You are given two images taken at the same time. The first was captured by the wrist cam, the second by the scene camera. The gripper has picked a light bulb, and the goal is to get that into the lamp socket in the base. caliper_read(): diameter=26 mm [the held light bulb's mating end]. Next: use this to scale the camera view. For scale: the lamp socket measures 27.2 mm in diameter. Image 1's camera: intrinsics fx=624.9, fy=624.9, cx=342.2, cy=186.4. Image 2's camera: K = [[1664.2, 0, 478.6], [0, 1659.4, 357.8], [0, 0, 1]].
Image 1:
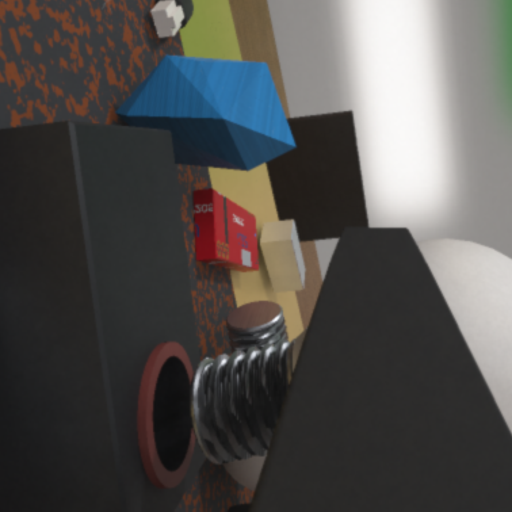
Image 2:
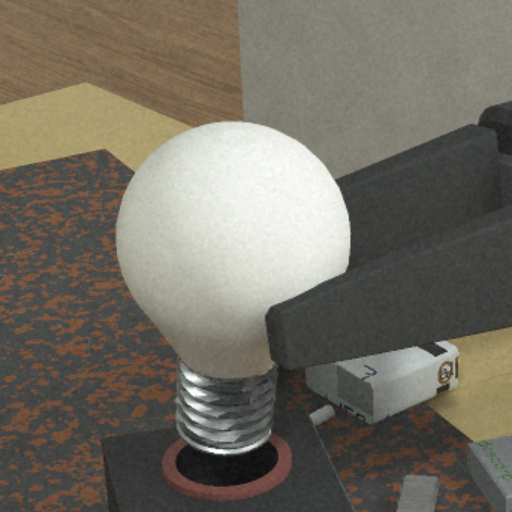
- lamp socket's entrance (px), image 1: [174, 412]
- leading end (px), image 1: [211, 410]
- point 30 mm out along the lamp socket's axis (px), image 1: [293, 401]
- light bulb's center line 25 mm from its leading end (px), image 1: [307, 389]
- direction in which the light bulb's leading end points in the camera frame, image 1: [-0.95, 0.26, 0.16]
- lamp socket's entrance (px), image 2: [227, 458]
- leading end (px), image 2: [224, 427]
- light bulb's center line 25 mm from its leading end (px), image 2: [228, 351]
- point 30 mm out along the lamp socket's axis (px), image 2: [220, 359]
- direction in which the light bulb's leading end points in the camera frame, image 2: [-0.13, 0.80, 0.58]
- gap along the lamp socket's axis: 9.4 mm
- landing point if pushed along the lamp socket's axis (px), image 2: [226, 457]
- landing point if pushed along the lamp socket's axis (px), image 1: [174, 413]
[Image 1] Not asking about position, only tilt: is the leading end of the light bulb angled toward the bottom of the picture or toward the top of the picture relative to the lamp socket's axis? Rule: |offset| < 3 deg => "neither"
down
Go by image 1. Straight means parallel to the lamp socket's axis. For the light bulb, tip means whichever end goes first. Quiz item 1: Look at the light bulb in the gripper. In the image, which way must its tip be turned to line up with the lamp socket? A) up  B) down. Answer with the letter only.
A
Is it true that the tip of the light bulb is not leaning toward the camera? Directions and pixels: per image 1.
Yes
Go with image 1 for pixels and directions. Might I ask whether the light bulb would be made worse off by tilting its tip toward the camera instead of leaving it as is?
No
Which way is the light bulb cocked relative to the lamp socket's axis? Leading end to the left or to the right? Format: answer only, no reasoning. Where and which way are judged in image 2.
left
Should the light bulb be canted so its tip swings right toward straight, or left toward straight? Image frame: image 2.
Right
